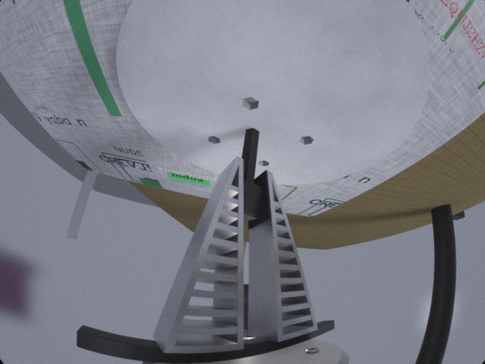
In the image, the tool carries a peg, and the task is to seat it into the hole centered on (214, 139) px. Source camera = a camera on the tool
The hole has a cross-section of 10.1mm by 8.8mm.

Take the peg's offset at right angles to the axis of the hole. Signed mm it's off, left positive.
-24 mm
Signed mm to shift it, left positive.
24 mm
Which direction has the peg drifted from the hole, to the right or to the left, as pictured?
It has drifted to the right.
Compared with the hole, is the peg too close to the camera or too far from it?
Too close
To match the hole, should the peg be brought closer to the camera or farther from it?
Farther
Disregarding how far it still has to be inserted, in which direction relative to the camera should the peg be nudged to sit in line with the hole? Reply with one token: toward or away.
away
